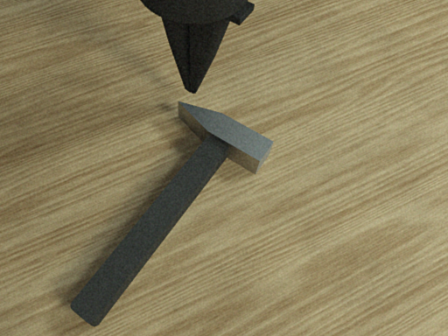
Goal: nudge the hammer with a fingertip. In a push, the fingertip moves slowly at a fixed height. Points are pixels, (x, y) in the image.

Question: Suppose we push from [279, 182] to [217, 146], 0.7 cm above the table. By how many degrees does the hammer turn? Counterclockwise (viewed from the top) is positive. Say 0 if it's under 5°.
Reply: 0
